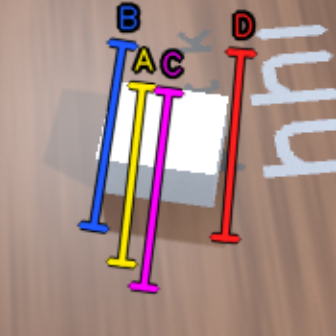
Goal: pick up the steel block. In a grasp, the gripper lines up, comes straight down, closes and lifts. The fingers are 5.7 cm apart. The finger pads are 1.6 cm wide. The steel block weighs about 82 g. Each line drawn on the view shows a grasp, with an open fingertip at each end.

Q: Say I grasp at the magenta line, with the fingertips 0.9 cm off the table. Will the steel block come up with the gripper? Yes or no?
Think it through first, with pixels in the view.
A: Open fingertips: [143, 287] and [168, 91]
Way in: clear.
The fingers overlap it by 0.7 cm from their tips.
Width at the pads: 2.3 cm
Once gripped, the pads press on it head-on.
Weight: about 82 g
Center of mass: [163, 144], 0.0 cm horizontally from the middle of where it's gripped
The pads can hold that.
Answer: Yes
